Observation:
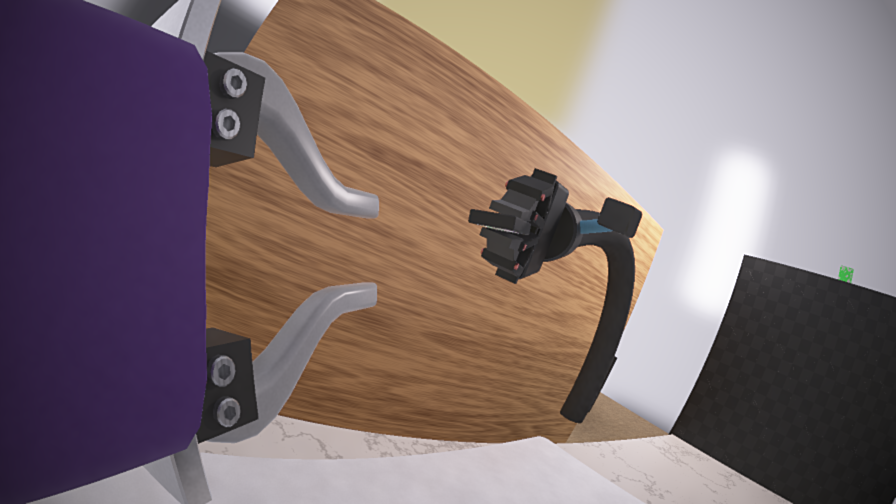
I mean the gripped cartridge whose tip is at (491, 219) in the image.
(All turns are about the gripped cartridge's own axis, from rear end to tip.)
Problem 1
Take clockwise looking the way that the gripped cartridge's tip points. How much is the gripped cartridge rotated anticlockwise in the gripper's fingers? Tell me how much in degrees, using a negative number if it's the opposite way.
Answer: -11.6

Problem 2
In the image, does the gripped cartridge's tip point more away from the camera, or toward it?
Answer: Toward
